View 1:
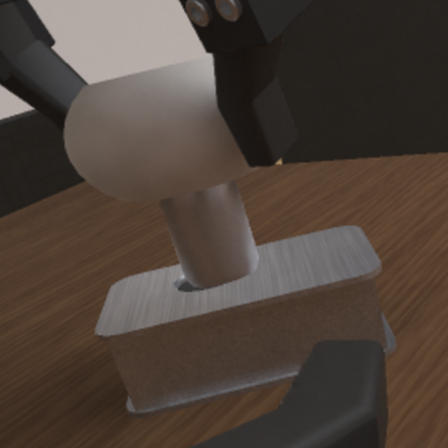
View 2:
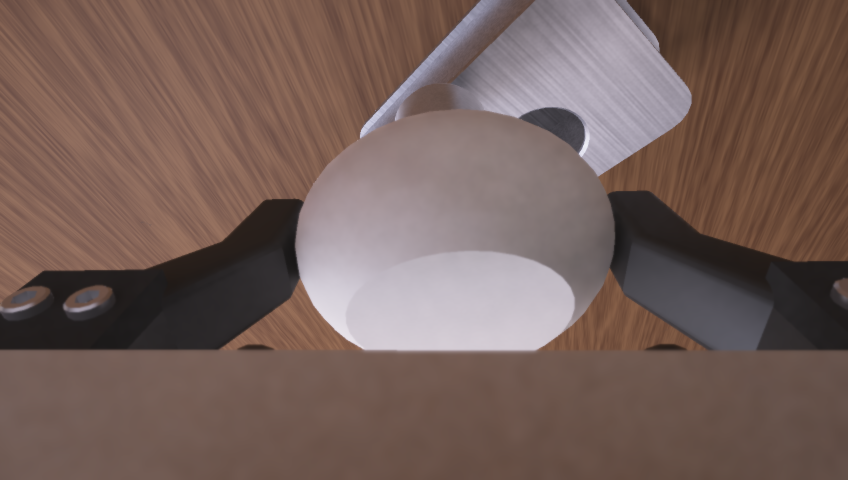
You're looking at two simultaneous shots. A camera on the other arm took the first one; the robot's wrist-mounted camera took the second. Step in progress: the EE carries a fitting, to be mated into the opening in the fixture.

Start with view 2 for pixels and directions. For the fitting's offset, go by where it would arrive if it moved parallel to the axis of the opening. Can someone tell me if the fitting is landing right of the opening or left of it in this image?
It's landing left of it.

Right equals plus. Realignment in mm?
24.8 mm

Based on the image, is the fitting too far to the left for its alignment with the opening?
Yes

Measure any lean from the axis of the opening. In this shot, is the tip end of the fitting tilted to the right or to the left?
It's tilted to the left.

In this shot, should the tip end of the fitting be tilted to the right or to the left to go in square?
It should be tilted to the right.

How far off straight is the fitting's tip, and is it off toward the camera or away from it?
2°, toward the camera

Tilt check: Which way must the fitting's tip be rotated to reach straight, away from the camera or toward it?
The tip must be rotated 2° away from the camera.

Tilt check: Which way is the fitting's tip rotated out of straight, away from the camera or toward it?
The tip is rotated 2° toward the camera.

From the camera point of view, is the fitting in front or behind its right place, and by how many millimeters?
In front, 20.0 mm

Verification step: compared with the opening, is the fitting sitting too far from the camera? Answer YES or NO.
NO
